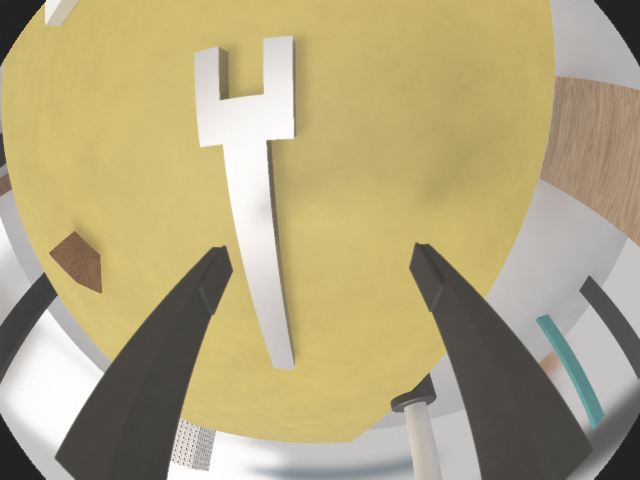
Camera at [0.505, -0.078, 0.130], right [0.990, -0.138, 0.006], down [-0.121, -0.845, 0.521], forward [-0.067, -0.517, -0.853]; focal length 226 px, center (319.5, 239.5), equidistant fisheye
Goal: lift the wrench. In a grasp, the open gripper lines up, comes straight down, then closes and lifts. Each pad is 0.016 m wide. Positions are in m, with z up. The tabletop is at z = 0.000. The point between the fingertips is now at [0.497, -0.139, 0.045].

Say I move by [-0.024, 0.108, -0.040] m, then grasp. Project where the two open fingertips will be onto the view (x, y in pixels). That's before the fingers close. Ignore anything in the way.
[176, 66] and [331, 41]

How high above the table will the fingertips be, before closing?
0.005 m

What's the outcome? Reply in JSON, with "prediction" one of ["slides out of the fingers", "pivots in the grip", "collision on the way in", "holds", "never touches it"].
{"prediction": "pivots in the grip"}

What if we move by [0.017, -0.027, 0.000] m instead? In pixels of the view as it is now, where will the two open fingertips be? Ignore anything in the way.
[276, 295] and [433, 289]

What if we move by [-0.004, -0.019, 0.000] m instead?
[235, 286] and [400, 284]
